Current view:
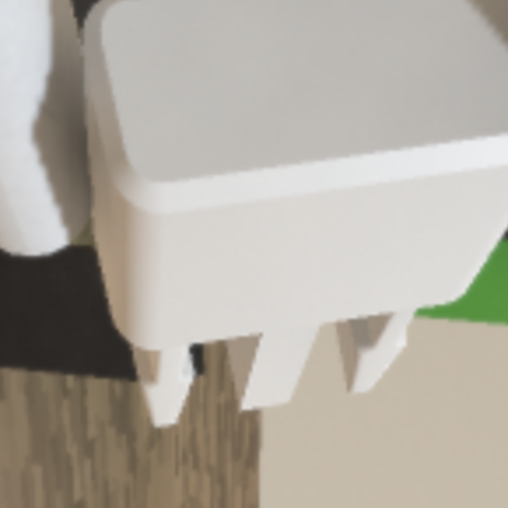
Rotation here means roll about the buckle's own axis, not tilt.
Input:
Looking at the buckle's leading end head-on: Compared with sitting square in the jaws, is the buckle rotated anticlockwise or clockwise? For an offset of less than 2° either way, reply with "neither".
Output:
clockwise
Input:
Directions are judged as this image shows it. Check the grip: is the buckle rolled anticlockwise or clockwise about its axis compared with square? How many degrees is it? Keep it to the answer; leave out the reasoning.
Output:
anticlockwise, 12.0°
